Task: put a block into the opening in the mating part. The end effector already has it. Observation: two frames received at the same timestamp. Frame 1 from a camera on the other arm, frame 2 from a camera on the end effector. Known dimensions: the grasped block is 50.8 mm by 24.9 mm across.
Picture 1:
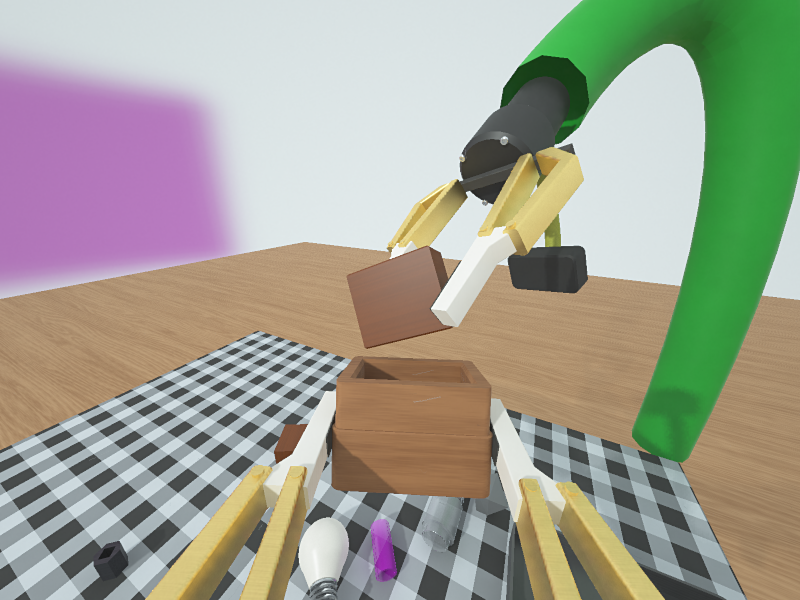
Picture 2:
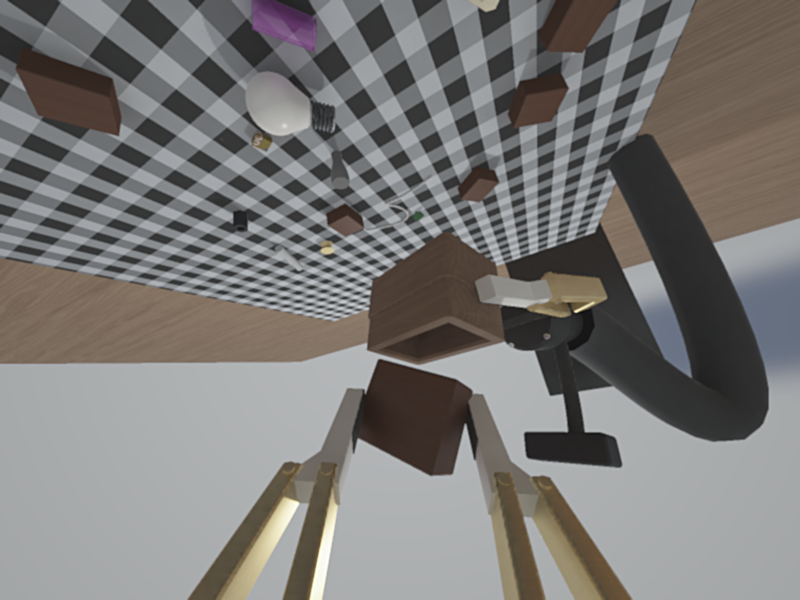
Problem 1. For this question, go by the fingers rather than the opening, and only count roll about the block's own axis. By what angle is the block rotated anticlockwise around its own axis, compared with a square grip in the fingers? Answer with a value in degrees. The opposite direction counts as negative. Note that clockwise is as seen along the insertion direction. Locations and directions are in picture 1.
30
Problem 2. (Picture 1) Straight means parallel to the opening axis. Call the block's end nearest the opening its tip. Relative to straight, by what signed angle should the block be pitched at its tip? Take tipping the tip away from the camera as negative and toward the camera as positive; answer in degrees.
-7°
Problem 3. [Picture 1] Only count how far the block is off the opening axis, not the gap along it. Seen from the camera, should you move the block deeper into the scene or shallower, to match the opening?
Shallower
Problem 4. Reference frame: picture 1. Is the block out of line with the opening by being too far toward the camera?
No
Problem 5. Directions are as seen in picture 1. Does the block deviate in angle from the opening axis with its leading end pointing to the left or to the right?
Right
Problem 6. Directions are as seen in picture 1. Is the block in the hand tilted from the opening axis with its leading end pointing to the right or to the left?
Right
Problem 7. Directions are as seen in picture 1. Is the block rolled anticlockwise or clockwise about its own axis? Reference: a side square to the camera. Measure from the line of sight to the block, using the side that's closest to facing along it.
Clockwise
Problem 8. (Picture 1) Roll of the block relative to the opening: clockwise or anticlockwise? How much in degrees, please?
20° clockwise
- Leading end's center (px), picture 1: (413, 336)
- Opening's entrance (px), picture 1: (412, 369)
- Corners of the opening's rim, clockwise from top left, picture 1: (364, 359), (460, 363), (472, 382), (354, 377)
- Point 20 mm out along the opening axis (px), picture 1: (414, 333)
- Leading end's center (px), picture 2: (424, 373)
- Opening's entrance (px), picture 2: (430, 345)
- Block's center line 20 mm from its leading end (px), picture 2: (413, 408)
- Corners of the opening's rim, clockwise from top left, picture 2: (380, 350), (448, 324), (487, 341), (417, 361)
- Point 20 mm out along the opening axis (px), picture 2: (430, 379)
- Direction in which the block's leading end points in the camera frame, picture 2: [0.32, -0.89, 0.32]
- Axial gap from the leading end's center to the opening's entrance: 17.6 mm
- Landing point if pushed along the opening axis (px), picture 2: (424, 343)
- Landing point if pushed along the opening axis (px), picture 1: (412, 366)
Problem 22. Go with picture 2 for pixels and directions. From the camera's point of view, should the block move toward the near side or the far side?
Toward the far side.
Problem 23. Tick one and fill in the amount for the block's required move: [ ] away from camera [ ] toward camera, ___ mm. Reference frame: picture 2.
Away from camera, 3.5 mm
